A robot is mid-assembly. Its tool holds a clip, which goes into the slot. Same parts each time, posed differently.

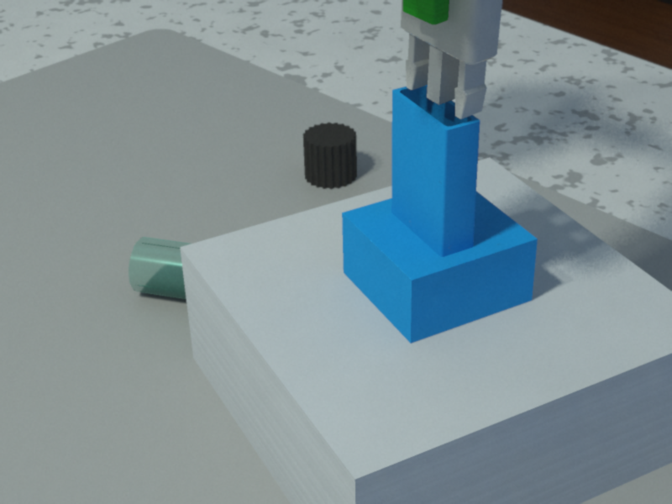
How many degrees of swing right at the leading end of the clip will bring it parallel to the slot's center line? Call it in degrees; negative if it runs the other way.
2

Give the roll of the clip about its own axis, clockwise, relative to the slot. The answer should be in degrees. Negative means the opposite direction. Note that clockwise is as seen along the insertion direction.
-9

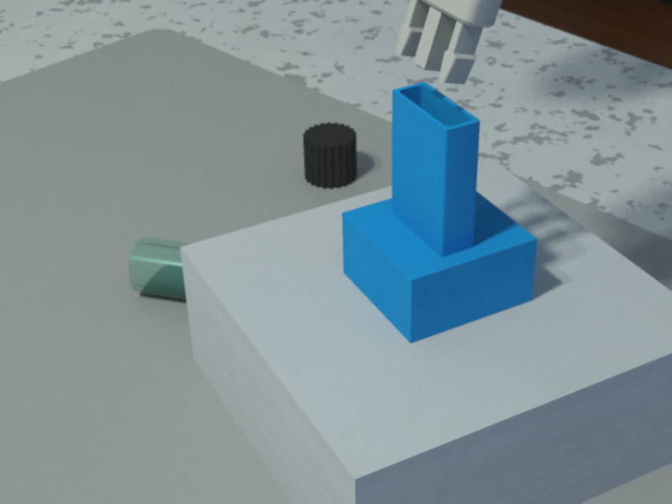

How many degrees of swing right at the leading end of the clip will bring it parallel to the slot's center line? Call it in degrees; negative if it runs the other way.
15

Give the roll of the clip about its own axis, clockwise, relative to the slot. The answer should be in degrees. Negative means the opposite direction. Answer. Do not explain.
-4
